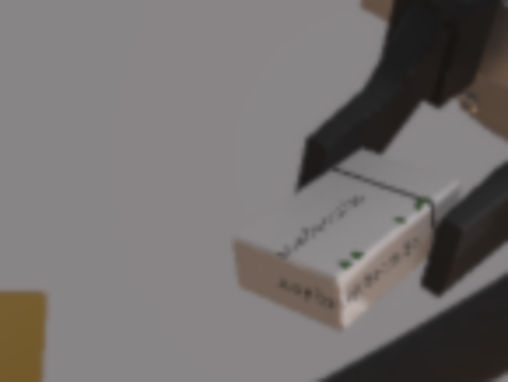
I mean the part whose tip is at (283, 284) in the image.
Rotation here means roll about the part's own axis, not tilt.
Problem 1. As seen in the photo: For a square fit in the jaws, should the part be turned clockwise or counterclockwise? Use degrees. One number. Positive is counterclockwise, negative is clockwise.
-17.5

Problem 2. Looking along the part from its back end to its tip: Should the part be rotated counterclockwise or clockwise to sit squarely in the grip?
counterclockwise
